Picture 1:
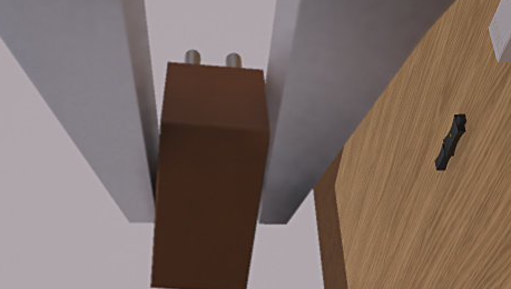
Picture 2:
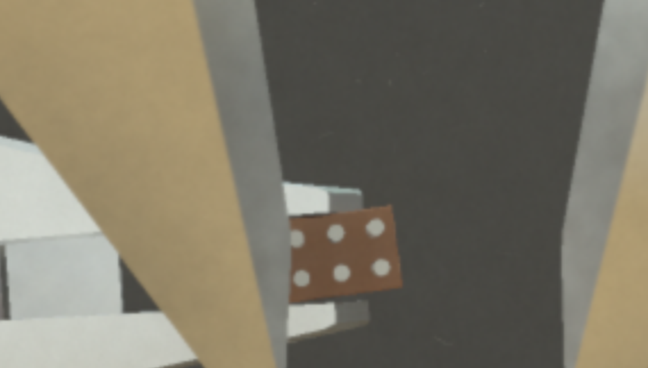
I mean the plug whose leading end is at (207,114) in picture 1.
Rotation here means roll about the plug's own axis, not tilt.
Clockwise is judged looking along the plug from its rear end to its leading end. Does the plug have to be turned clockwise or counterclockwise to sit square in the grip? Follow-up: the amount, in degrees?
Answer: 5 degrees counterclockwise
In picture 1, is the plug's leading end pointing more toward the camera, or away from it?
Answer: away
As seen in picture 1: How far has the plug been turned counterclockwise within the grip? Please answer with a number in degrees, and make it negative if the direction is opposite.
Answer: -5
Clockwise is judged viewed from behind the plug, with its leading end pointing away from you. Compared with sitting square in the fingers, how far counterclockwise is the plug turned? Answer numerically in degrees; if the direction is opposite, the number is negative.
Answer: -5
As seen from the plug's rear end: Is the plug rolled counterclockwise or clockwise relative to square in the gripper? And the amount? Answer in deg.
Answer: 5 degrees clockwise
